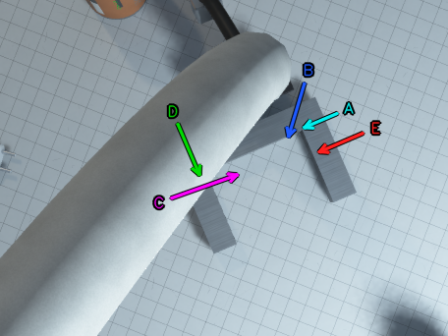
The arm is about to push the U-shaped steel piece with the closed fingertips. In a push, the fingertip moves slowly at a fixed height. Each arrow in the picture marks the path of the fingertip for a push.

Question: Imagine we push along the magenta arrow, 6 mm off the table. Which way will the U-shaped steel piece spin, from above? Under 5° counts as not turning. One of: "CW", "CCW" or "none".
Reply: none
